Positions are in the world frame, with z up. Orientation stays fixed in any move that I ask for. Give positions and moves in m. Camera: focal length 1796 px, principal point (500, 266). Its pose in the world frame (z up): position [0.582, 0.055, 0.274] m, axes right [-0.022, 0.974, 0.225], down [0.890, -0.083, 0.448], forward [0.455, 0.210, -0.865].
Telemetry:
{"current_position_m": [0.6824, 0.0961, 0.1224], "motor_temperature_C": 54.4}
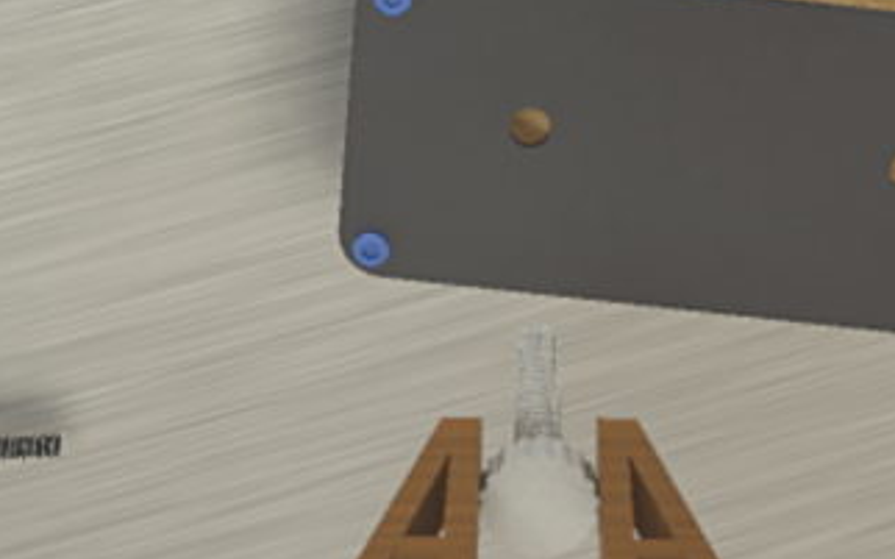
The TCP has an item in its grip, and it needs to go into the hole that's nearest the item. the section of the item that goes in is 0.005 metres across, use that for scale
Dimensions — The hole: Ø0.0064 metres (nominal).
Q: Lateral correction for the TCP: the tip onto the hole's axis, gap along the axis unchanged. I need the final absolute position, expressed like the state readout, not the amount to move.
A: [0.6827, 0.0949, 0.1221]
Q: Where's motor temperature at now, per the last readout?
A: 54.4 C
